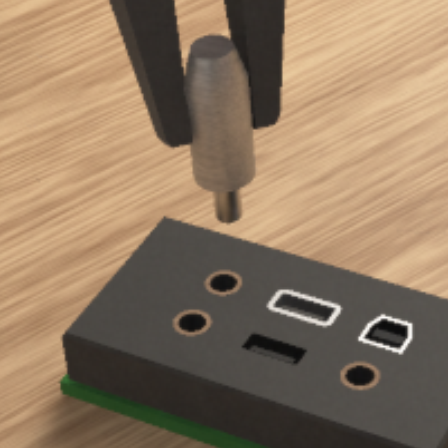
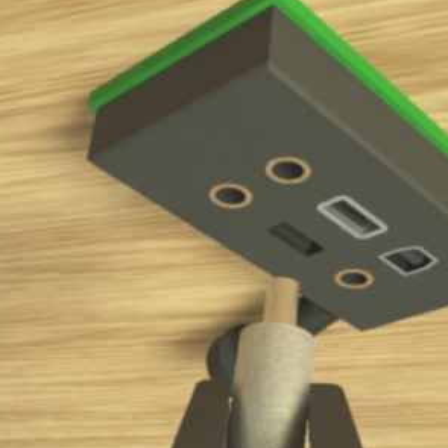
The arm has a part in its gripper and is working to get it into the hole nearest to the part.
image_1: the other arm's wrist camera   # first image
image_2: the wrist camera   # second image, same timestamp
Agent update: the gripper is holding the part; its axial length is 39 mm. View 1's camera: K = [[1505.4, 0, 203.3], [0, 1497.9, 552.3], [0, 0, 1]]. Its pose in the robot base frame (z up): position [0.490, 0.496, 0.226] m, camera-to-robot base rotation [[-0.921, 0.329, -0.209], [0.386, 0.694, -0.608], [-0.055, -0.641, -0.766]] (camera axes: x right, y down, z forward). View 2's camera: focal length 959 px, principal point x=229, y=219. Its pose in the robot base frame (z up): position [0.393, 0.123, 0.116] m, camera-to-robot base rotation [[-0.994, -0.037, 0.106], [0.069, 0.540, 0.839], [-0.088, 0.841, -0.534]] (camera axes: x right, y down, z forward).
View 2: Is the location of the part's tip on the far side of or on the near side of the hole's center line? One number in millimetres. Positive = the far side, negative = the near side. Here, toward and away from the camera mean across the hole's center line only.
4
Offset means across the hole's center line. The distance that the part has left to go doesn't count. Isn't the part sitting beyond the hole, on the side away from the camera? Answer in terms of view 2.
Yes
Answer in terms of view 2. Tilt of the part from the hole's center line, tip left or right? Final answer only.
Right
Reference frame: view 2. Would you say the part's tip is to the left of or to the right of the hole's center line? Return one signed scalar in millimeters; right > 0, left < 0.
1
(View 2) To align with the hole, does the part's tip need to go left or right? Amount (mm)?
Left, 1 mm
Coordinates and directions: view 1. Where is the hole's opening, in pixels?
x=223, y=282
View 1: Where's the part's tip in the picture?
x=229, y=217
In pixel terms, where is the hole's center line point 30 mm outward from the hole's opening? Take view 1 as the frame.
x=216, y=165
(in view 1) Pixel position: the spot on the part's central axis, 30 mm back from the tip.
x=216, y=89
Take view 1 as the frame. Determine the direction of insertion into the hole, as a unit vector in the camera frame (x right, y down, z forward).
[0.06, 0.64, 0.77]
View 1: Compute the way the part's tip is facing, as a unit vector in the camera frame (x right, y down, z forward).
[0.10, 0.63, 0.77]
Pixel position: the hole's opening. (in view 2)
x=287, y=170
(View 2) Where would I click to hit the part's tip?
x=284, y=280
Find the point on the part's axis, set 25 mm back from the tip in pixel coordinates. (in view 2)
x=268, y=419
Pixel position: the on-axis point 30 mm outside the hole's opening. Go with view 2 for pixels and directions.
x=277, y=321
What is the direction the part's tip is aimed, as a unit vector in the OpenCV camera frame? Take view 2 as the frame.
[0.13, -0.84, 0.53]
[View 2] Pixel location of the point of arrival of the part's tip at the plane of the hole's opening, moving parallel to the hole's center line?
x=290, y=184
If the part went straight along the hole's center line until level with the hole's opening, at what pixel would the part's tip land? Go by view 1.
x=233, y=294
